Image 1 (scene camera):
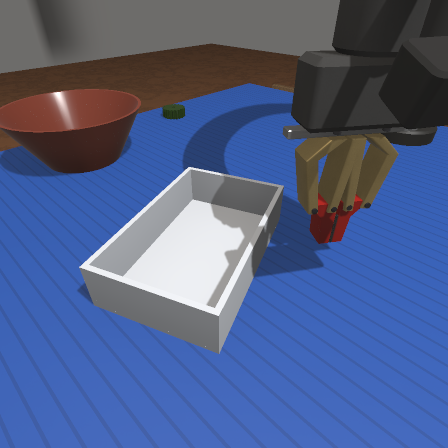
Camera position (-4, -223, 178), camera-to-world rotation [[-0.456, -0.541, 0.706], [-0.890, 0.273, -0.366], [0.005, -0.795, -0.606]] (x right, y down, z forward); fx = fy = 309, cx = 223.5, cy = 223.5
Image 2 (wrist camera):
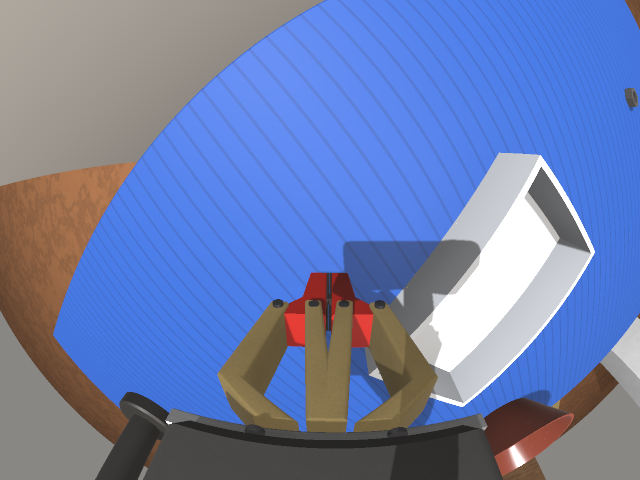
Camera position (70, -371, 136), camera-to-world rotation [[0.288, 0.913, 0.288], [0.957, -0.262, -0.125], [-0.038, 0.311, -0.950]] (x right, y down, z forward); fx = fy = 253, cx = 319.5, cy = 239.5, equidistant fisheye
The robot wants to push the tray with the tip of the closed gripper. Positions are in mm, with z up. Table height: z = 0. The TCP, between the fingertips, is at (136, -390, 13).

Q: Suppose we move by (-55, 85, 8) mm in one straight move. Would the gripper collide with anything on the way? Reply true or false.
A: false

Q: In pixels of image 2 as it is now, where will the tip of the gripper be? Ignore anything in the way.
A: (463, 150)

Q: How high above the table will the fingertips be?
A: 21 mm

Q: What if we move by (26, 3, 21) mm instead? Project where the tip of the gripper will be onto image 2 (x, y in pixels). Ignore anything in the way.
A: (347, 346)

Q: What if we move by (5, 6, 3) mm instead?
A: (341, 295)

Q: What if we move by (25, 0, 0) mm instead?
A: (340, 321)
